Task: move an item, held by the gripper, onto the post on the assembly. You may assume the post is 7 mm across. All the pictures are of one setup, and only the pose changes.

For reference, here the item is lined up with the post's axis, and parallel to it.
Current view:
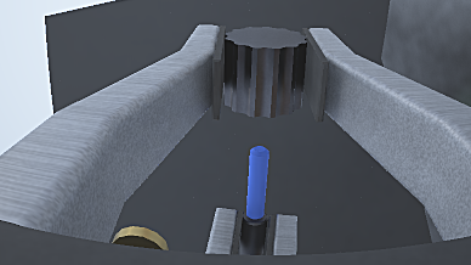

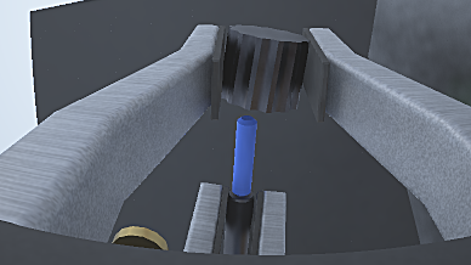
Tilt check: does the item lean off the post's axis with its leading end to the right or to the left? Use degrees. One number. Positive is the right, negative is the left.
-5.3
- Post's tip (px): (247, 118)

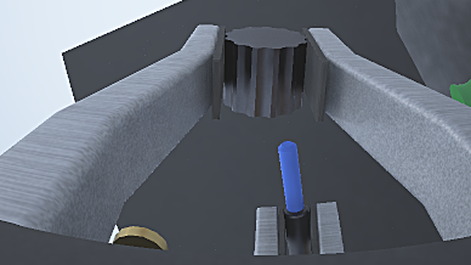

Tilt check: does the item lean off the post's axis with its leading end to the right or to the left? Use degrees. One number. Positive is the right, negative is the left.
-11.2

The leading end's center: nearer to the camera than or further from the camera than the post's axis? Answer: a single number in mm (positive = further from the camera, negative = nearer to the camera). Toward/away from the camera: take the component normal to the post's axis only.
-4
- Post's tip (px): (287, 144)

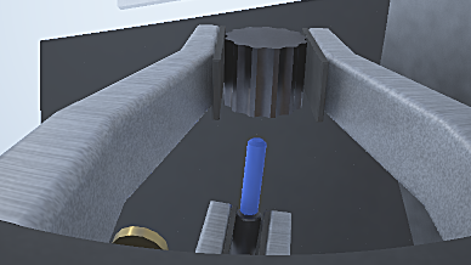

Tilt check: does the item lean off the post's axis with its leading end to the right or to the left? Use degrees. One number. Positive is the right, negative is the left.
2.6

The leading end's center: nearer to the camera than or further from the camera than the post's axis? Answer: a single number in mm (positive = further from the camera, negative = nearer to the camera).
-5
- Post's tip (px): (257, 139)
